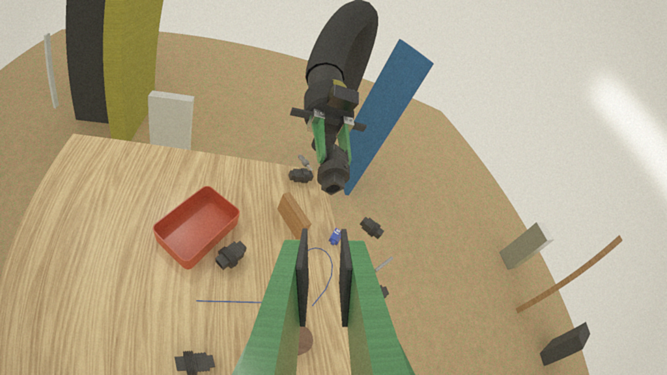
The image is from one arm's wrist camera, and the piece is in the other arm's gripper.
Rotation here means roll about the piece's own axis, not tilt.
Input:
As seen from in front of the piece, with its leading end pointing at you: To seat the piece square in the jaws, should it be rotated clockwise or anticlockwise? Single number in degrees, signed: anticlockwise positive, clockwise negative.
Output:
23.5
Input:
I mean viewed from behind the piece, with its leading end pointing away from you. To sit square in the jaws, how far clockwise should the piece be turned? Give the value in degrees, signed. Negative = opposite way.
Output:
23.5
